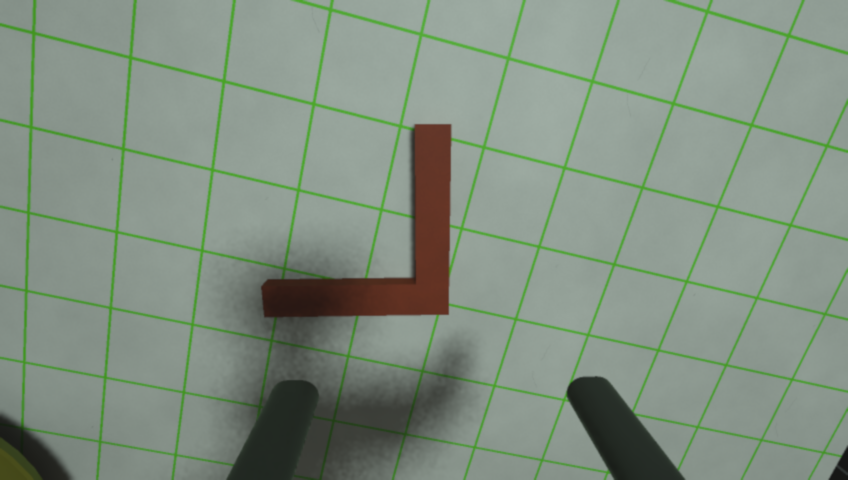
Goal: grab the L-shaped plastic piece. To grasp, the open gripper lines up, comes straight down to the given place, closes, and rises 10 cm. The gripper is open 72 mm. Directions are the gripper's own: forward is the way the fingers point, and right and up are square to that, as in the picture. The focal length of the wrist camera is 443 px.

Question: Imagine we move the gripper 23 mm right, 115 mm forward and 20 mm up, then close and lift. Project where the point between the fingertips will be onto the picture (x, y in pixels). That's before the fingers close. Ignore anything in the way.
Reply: [471, 232]

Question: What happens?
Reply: It's held firmly, and lifts cleanly.

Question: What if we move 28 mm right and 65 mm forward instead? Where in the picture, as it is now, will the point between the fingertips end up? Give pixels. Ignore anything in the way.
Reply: [496, 303]

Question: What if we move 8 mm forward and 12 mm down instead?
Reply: [440, 408]
